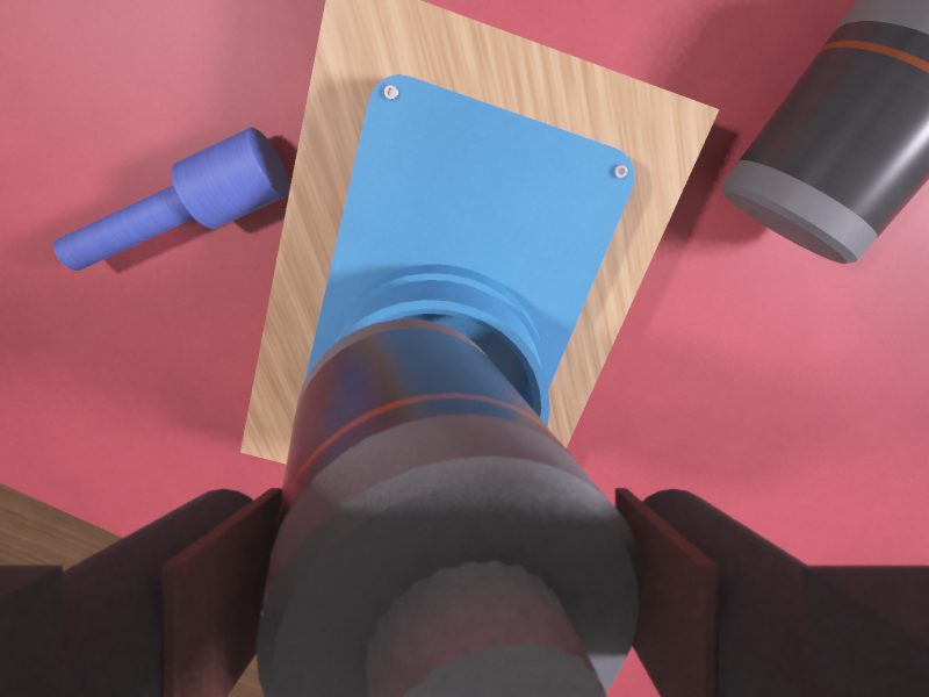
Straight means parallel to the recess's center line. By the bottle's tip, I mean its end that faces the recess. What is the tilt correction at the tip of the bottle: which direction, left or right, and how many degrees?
Right, 12°
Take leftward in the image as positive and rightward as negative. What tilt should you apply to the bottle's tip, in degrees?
-12°
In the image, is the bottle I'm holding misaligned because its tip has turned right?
No
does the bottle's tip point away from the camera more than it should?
yes
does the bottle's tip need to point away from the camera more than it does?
no
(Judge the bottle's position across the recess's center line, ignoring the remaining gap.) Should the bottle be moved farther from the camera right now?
Yes
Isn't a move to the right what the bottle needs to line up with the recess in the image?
Yes
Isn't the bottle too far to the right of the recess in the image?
No
